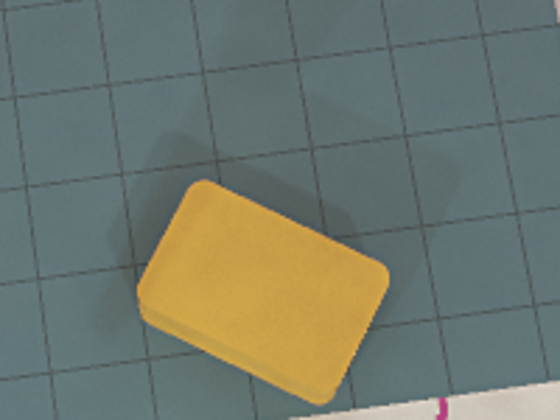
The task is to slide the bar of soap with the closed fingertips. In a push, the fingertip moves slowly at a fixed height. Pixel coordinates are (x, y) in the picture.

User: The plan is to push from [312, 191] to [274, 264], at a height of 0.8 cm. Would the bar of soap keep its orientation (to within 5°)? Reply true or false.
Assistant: true
